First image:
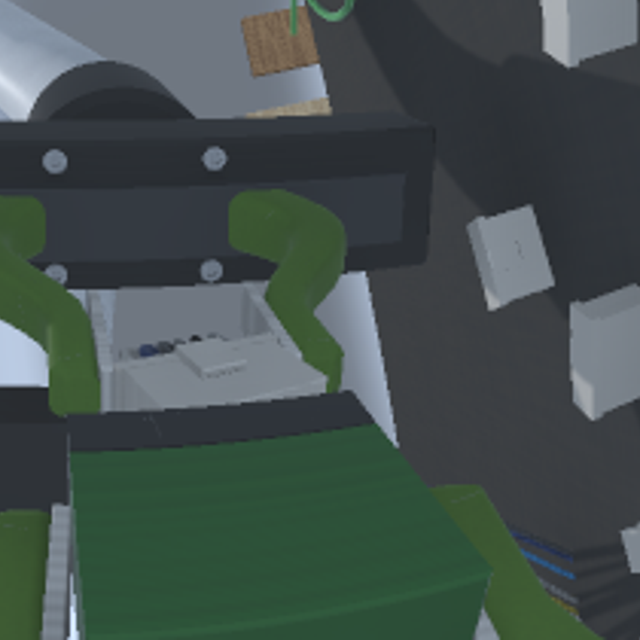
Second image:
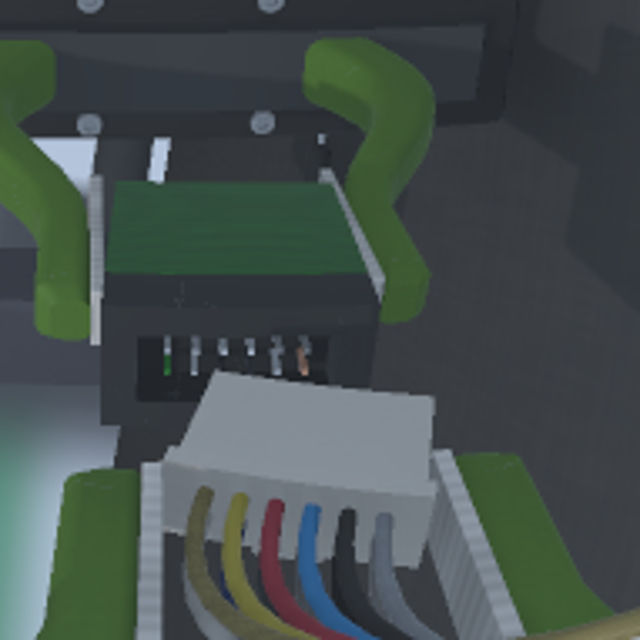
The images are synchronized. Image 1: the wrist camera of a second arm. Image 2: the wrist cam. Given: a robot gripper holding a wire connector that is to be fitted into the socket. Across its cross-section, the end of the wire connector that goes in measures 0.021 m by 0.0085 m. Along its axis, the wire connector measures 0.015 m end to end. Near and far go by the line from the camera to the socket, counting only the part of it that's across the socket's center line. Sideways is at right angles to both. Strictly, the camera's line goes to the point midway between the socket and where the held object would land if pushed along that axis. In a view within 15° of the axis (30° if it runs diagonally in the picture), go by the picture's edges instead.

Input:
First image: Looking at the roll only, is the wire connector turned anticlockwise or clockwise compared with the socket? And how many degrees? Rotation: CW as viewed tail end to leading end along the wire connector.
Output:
0°

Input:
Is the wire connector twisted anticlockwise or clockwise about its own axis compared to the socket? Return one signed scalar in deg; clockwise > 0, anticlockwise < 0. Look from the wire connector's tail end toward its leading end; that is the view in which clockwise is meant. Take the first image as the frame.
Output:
0

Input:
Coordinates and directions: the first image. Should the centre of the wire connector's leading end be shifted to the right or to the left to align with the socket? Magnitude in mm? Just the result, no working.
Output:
Left, 6 mm

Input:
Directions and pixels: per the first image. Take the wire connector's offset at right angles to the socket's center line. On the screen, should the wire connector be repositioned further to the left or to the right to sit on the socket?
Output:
It should be repositioned further to the left.

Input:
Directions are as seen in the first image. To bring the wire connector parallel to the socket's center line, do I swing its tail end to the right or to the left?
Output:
Right

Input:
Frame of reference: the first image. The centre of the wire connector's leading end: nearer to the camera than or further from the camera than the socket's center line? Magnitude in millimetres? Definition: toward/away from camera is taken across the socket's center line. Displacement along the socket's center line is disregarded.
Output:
Further, 4 mm

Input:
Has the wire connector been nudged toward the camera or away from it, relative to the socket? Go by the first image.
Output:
Away from it
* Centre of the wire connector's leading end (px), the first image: (251, 428)
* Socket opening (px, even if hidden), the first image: (210, 470)
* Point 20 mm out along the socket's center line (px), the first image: (179, 384)
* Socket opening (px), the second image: (237, 370)
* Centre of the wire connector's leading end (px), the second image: (319, 417)
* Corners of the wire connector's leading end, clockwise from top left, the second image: (215, 368), (434, 394), (421, 460), (211, 433)
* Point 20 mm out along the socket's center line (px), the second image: (252, 495)
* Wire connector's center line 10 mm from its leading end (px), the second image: (302, 482)
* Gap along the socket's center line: 11 mm
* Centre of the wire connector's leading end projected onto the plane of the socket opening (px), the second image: (305, 356)
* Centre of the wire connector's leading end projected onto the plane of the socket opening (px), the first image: (275, 477)
